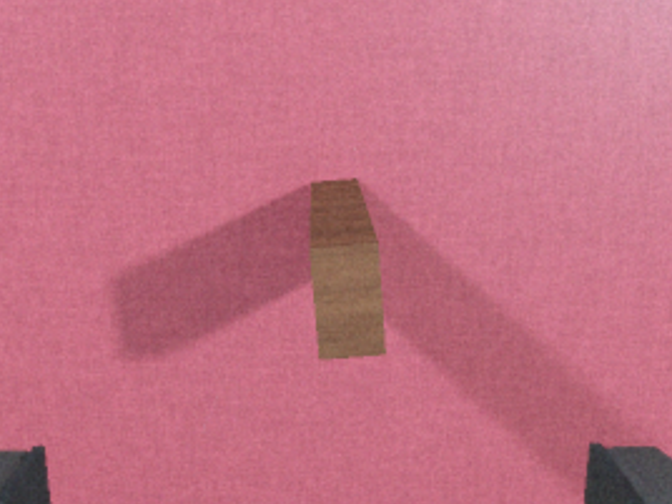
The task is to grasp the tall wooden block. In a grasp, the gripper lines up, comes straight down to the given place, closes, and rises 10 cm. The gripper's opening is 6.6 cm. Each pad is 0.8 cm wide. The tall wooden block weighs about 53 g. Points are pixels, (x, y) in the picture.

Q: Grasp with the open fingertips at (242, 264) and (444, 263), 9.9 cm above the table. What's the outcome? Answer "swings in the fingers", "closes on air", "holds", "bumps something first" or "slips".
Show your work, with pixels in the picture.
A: Way in: clear.
The fingers overlap it by 3.0 cm from their tips.
Width at the pads: 2.0 cm
Once gripped, the pads press on it about 5° from head-on.
Weight: about 53 g
Center of mass: (341, 252), 0.4 cm horizontally from the middle of where it's gripped
The pads can hold that.
Answer: holds
